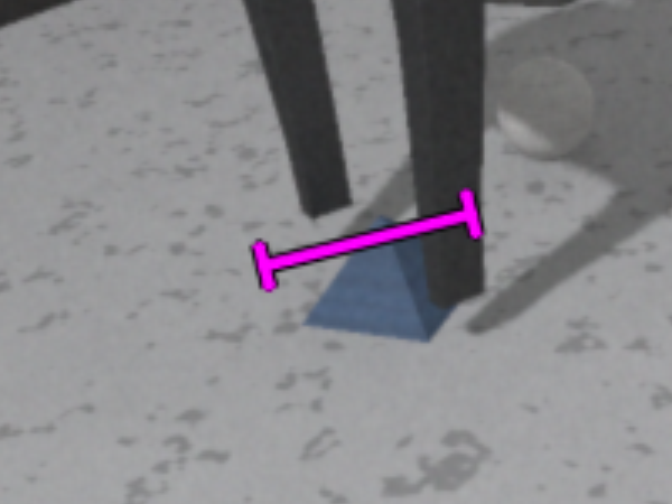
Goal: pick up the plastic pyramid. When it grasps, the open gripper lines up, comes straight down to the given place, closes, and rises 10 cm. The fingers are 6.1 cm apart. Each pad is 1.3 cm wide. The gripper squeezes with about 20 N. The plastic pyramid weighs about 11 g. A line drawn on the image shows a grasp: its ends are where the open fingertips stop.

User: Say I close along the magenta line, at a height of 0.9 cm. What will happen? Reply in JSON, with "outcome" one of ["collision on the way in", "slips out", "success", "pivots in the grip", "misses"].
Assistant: {"outcome": "slips out"}
